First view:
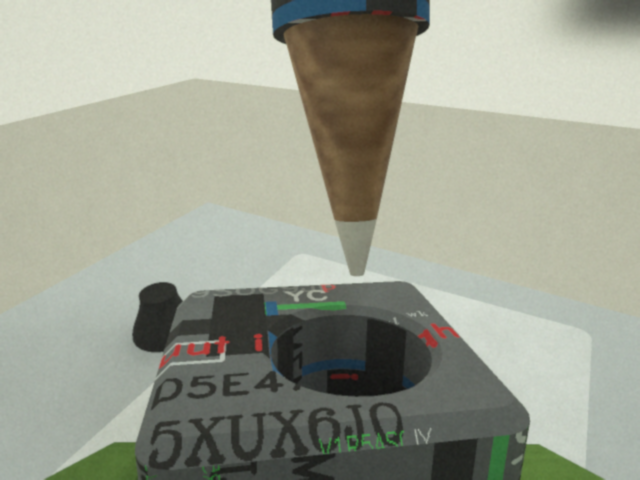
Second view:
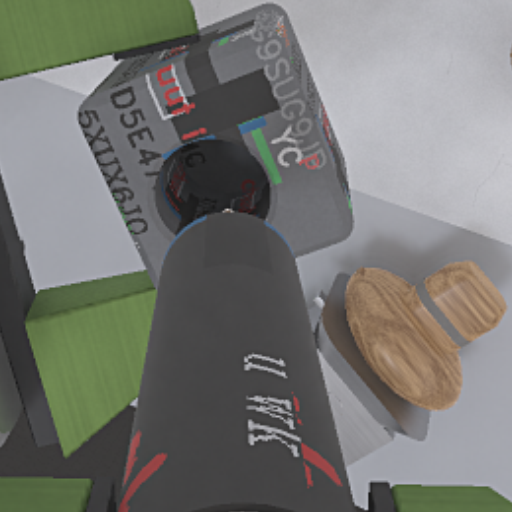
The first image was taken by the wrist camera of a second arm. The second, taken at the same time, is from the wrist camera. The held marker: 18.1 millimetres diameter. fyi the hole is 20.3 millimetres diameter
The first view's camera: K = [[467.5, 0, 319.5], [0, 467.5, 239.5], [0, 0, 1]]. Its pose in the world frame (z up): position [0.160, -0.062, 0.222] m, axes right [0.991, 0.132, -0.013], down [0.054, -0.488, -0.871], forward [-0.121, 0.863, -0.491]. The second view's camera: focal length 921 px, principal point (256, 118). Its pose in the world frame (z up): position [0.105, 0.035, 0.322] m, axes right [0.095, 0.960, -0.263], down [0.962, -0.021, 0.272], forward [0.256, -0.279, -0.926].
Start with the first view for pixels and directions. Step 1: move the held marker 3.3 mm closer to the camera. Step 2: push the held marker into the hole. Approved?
No. Tilt the held marker's back end 4 degrees right and 6 degrees closer to the camera, pivoting on its leading end. Then make that move, and guide it straight in.
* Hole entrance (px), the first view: (350, 342)
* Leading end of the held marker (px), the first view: (357, 274)
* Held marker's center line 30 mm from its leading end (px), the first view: (350, 25)
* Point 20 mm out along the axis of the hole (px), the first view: (356, 186)
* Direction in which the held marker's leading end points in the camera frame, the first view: [0.04, 0.98, 0.19]
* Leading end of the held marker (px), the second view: (227, 214)
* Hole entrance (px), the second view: (211, 197)
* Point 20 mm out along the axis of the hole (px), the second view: (199, 242)
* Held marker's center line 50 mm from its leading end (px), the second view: (231, 344)
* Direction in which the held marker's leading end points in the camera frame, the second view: [-0.04, -0.18, 0.98]
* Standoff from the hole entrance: 8.0 mm
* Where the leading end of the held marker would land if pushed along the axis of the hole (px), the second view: (231, 197)
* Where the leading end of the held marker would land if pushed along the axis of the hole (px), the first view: (354, 330)

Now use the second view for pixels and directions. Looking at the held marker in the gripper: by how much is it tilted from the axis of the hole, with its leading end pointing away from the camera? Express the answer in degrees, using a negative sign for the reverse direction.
6

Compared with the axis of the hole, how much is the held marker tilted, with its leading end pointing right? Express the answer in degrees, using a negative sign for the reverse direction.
-4

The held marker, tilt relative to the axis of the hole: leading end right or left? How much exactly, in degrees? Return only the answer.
Left, 4 degrees

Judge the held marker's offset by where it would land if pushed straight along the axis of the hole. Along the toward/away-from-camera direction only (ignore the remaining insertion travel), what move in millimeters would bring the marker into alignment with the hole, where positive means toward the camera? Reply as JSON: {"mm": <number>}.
{"mm": -0.8}
